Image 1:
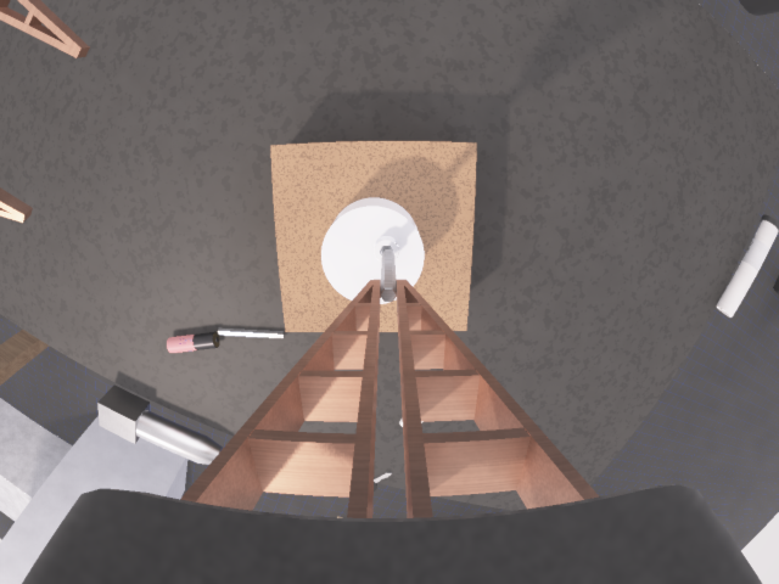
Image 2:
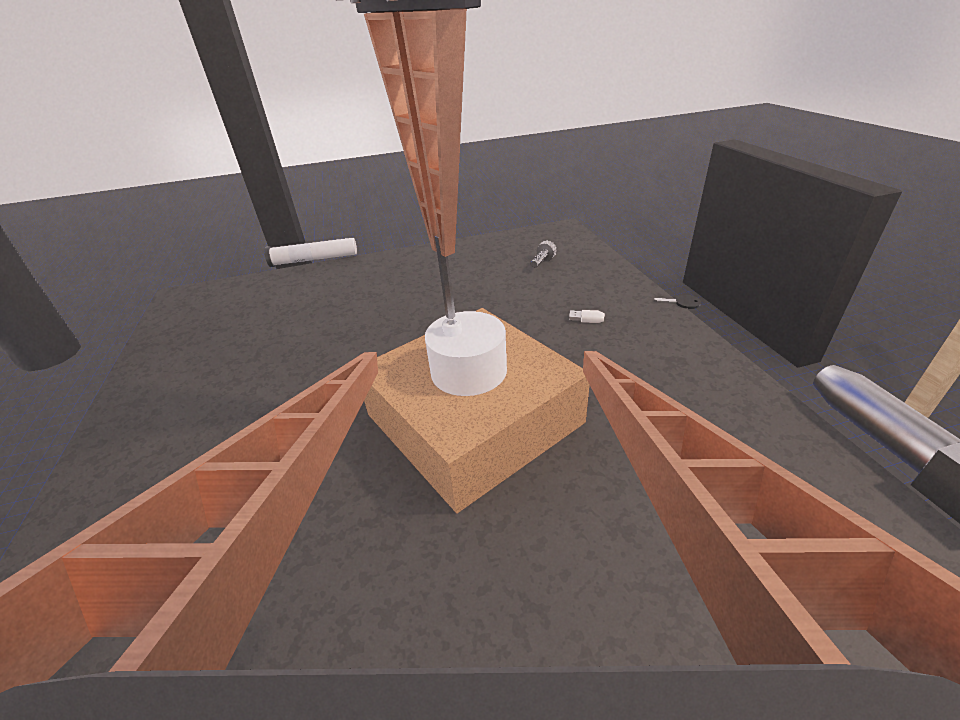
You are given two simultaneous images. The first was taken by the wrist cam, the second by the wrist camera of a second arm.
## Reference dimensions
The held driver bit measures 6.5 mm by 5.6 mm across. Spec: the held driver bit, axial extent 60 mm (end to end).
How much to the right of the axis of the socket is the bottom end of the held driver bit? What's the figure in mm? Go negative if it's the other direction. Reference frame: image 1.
1
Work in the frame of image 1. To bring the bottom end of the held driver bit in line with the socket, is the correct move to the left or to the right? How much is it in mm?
left, 1 mm
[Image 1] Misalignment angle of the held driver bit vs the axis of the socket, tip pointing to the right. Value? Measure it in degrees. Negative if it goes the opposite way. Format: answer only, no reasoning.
1
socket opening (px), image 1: [386, 251]
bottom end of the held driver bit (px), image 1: [388, 254]
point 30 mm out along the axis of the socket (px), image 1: [386, 269]
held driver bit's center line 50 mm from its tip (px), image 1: [388, 286]
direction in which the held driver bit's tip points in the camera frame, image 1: [-0.01, -0.33, 0.94]
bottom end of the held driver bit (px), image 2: [450, 317]
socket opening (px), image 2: [451, 322]
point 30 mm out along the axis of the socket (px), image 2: [446, 283]
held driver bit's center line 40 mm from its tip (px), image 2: [443, 265]
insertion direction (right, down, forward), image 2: [0.06, 0.79, 0.61]
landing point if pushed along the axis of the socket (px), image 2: [451, 321]
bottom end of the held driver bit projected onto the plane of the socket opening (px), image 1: [388, 252]
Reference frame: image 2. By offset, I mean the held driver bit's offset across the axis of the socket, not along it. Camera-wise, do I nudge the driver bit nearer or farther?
nearer
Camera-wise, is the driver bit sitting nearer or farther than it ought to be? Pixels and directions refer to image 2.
farther
